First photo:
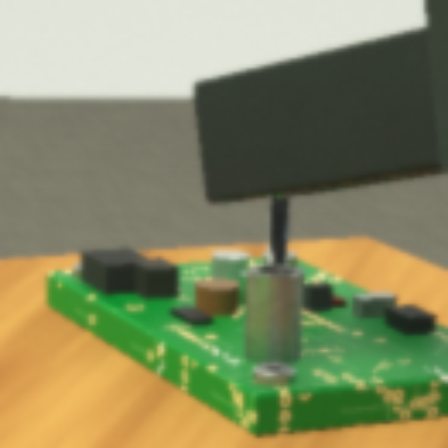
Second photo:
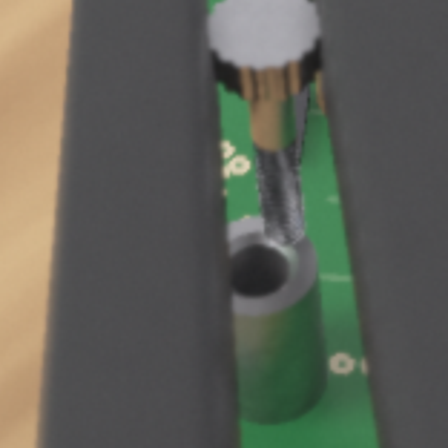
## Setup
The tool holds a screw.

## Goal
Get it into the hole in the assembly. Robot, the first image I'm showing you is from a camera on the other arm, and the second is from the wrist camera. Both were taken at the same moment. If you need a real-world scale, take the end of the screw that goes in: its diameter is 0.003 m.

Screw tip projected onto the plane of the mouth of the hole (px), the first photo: [276, 265]
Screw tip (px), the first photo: [276, 264]

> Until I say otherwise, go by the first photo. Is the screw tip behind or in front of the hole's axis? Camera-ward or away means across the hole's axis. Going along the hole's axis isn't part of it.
Behind

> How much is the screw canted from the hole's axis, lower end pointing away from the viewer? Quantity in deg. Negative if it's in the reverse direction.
0
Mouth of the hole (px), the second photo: [257, 264]
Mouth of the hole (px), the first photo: [276, 270]
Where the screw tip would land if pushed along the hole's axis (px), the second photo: [284, 231]
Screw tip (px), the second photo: [283, 230]
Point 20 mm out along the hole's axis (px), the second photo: [230, 58]
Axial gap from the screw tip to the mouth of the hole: 0.2 mm
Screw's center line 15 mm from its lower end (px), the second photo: [268, 79]
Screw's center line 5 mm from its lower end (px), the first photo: [278, 229]
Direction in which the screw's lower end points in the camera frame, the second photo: [0.09, 0.76, 0.65]
